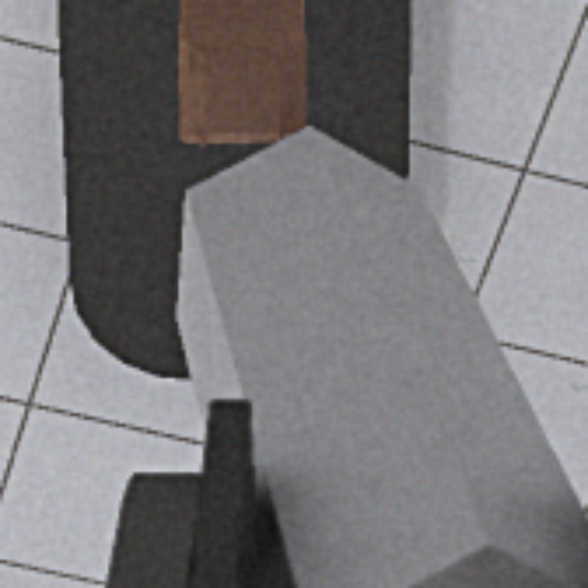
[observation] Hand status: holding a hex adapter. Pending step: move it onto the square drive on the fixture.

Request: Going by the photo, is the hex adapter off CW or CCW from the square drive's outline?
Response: It's off 5° CW.

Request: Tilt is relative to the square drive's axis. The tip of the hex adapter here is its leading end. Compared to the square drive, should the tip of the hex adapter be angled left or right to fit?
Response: Right.

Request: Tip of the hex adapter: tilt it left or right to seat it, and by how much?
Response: Right by 9°

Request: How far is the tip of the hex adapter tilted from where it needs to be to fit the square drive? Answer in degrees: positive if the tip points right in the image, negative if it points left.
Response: -9°

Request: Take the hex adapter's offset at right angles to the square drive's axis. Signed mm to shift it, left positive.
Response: 4 mm

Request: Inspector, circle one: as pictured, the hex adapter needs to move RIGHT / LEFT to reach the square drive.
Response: Left

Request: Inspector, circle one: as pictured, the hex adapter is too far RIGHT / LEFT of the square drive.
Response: Right

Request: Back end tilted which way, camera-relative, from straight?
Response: Toward the camera.

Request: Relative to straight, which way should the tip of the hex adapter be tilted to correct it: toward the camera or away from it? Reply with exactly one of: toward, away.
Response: toward

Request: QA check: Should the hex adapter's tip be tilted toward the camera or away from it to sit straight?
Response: The tip should be tilted 6° toward the camera.

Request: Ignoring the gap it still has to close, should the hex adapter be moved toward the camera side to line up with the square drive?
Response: Yes

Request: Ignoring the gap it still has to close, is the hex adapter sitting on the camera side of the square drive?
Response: No

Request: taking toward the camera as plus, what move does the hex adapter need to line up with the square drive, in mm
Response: +4 mm
